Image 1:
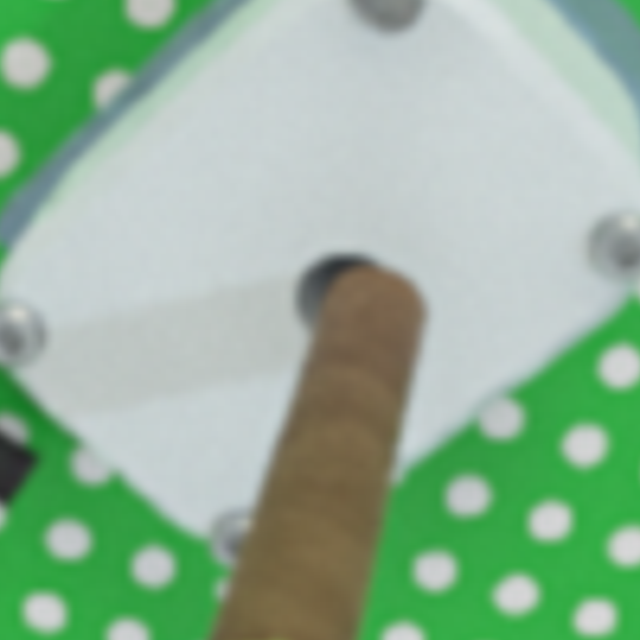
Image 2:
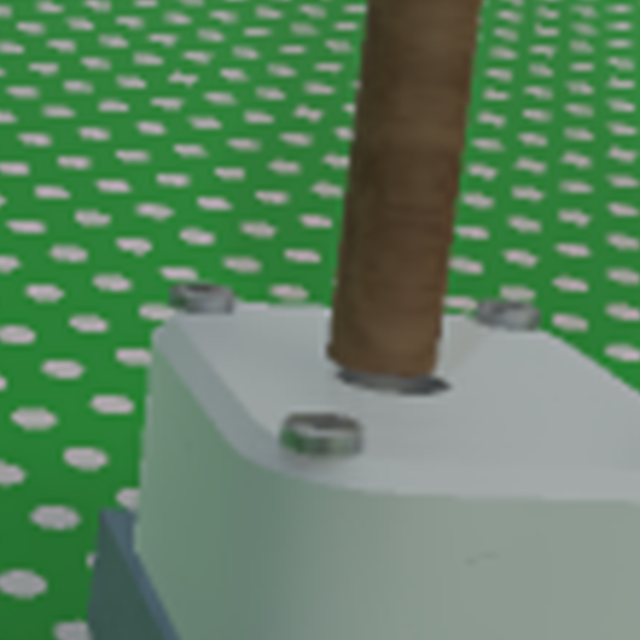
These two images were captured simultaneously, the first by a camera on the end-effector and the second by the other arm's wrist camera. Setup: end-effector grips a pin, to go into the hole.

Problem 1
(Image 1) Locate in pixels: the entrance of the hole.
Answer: [348, 302]
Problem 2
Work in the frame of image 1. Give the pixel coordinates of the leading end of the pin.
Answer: [376, 310]
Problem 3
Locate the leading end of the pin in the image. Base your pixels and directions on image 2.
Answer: [380, 366]
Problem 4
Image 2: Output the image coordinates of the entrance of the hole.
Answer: [393, 380]
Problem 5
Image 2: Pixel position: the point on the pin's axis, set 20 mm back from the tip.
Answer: [408, 131]
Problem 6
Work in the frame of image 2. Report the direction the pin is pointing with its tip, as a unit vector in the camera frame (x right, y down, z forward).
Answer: [-0.11, 0.98, 0.14]
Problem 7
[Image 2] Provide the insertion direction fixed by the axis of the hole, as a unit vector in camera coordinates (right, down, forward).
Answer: [-0.10, 0.98, 0.18]
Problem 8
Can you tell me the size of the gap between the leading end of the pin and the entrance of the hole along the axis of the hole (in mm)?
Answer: 1.7
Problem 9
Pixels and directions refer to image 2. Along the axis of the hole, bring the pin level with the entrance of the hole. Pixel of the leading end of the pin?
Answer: [378, 385]
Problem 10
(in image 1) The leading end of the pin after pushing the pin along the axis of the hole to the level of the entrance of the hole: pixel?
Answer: [377, 302]
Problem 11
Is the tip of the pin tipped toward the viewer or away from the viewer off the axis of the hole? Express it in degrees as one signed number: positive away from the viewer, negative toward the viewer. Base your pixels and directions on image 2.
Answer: -2
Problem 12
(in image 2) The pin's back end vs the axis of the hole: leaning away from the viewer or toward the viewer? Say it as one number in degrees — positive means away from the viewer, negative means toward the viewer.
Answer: 2
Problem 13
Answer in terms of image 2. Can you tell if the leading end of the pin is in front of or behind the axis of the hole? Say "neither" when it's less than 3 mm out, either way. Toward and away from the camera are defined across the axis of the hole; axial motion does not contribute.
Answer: neither
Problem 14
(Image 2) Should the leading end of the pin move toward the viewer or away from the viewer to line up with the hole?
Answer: away
